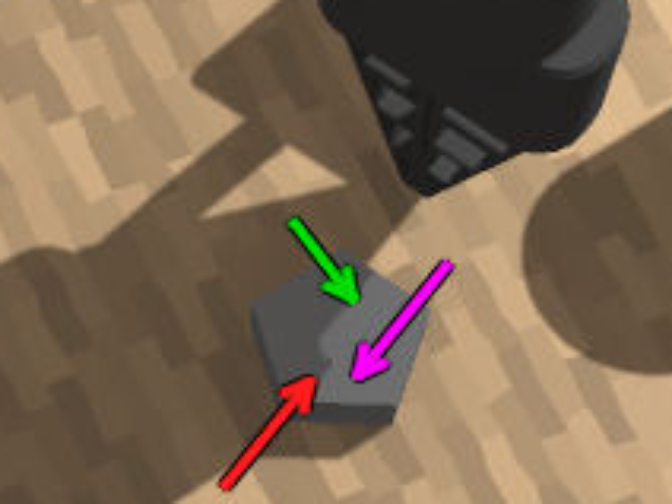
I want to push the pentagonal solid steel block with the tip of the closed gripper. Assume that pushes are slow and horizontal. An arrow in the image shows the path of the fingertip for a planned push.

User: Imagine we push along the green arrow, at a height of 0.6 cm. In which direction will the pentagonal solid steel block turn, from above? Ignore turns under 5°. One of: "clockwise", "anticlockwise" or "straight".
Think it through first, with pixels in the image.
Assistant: The push goes from [293, 222] to [352, 298].
In the image, it goes mostly down.
The center of mass is at [339, 343].
The push's line passes right of the center of mass.
Pushing down, right of the center of mass, turns it clockwise.
Answer: clockwise
